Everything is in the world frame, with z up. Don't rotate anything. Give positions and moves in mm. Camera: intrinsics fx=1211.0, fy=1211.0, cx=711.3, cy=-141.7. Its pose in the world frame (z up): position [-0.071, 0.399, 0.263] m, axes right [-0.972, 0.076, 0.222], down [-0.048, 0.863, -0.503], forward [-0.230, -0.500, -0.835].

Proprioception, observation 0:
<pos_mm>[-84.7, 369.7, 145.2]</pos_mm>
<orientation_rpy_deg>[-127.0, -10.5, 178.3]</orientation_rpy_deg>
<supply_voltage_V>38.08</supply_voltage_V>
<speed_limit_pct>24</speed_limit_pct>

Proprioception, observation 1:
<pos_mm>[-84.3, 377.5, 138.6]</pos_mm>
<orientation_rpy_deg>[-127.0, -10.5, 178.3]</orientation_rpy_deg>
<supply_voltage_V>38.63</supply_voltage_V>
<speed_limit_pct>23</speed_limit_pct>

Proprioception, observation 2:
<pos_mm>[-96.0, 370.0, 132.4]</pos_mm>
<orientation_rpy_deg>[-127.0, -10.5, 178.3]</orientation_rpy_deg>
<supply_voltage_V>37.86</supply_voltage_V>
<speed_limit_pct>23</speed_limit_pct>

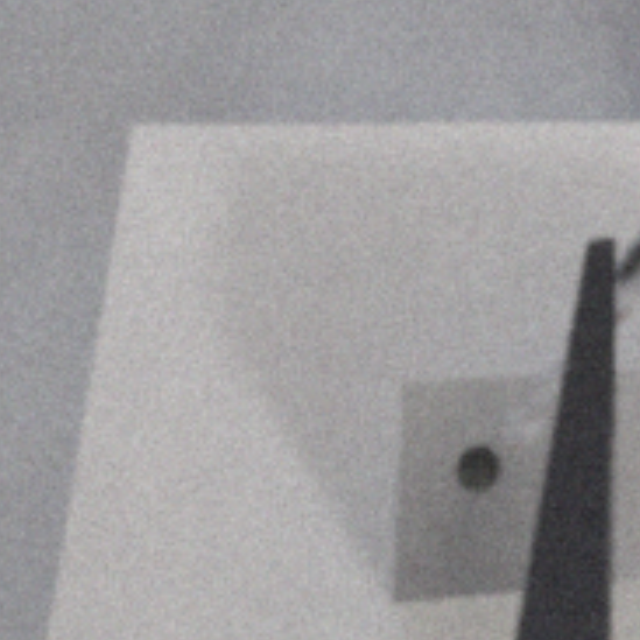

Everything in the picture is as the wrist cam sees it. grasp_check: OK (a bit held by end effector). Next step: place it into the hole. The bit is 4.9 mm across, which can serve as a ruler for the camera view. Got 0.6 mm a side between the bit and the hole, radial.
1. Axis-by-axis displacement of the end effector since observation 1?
[-11.7, -7.5, -6.2]
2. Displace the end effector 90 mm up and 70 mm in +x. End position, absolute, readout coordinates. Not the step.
[-26.0, 370.0, 222.4]
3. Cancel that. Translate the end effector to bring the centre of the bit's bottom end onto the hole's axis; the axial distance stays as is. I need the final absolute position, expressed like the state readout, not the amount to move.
[-92.7, 372.4, 132.4]
